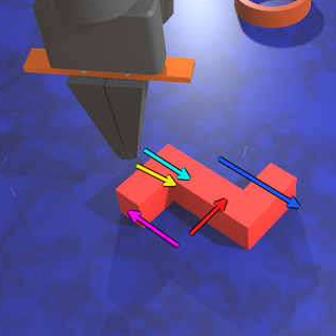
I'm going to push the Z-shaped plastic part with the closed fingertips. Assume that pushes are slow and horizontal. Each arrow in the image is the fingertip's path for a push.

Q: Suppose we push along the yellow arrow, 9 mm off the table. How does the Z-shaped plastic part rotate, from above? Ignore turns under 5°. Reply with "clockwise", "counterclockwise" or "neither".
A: neither
